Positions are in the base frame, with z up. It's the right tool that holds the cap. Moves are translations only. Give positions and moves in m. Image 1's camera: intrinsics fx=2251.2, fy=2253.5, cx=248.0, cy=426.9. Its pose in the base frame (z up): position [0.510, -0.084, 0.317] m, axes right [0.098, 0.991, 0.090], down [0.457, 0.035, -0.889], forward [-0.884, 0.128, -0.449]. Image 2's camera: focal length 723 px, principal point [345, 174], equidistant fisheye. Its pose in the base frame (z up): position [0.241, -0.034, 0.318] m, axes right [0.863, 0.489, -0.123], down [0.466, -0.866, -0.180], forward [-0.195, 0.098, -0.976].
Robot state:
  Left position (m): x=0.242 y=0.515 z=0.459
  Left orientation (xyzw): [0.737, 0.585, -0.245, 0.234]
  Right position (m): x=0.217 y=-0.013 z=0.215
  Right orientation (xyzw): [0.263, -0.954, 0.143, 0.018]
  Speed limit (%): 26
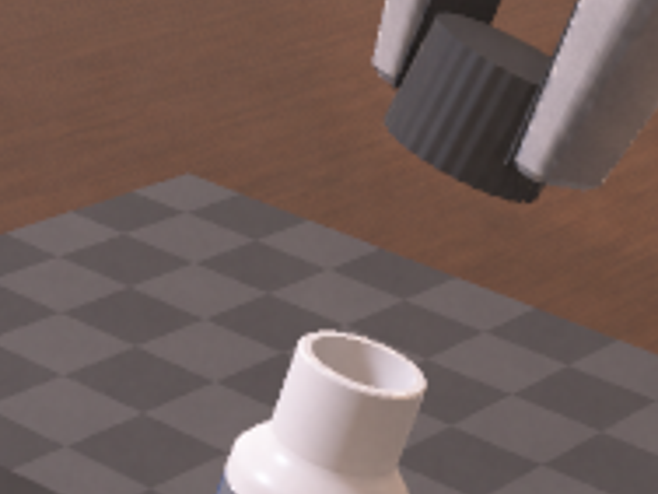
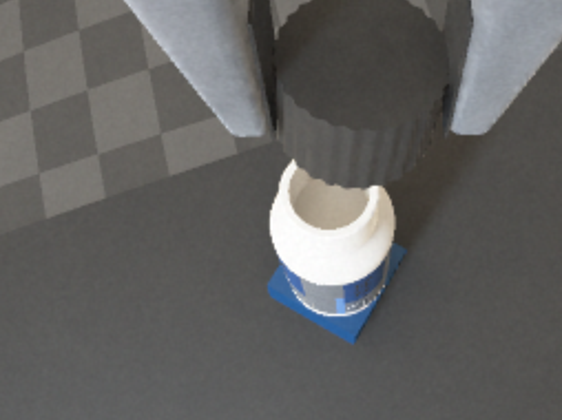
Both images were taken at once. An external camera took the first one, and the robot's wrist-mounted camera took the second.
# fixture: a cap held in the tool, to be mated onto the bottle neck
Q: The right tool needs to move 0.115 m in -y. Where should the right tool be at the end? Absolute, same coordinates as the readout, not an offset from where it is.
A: x=0.217 y=-0.128 z=0.215
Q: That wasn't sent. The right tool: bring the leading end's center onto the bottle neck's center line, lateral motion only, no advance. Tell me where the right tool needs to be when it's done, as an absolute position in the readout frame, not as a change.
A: x=0.212 y=-0.014 z=0.215
